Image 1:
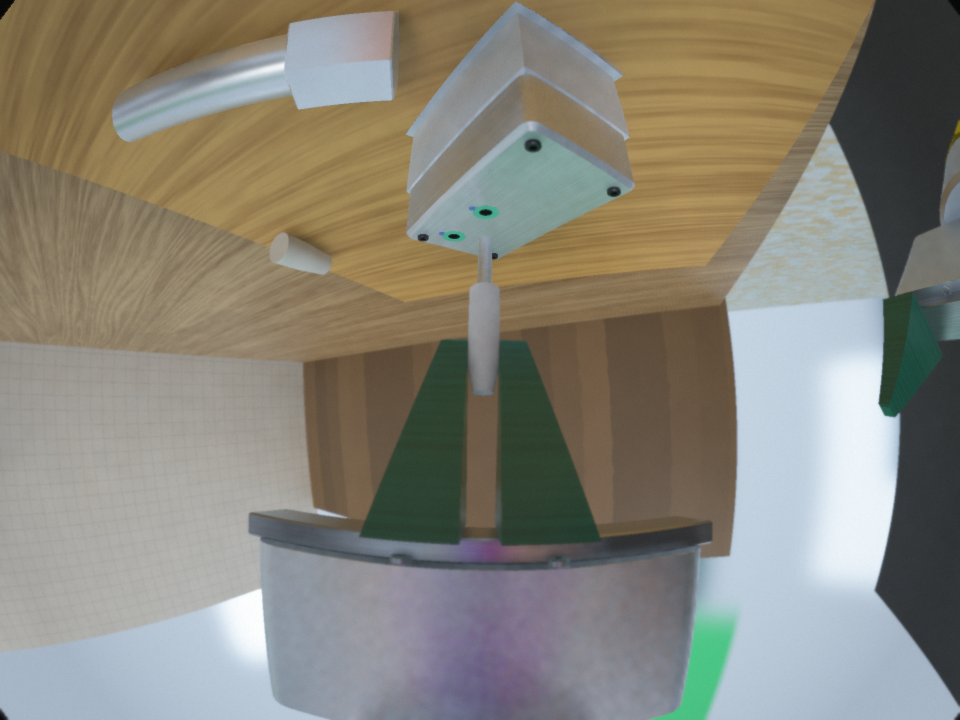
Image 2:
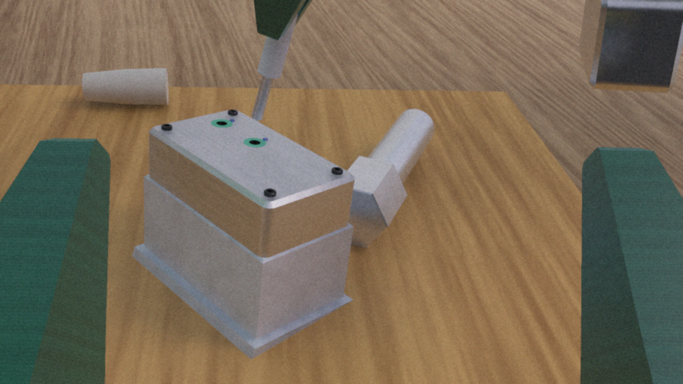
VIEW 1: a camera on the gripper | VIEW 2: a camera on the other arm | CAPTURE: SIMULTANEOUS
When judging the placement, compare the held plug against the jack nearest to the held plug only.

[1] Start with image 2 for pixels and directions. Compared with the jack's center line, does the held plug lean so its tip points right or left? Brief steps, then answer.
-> Tip at (256, 118)
20 mm back along its center line: (270, 68)
If it were straight, that would be at (260, 65)
The difference has a component of 10.3 px right
At about 2.91 px/mm, that's 10.3 / 2.91 = 3.5 mm
Its tail end leans asin(3.5 / 20) = 10° that way, so its tip points left
Final answer: Left
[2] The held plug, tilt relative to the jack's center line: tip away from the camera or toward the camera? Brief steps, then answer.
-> Tip at (256, 118)
20 mm back along its center line: (270, 68)
If it were straight, that would be at (260, 65)
The difference has a component of 0.8 px toward the camera
At about 0.93 px/mm, that's 0.8 / 0.93 = 0.9 mm
Its tail end leans asin(0.9 / 20) = 3° that way, so its tip points away from the camera
Final answer: Away
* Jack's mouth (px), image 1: (485, 212)
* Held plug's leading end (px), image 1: (485, 238)
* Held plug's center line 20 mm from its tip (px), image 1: (484, 296)
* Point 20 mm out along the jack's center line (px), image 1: (485, 271)
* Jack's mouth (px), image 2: (254, 142)
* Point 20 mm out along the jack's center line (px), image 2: (258, 90)
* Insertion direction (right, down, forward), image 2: [-0.12, 0.88, 0.46]
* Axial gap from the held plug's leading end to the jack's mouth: 9.3 mm
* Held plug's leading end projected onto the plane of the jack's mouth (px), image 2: (254, 142)
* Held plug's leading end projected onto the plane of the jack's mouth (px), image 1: (485, 212)
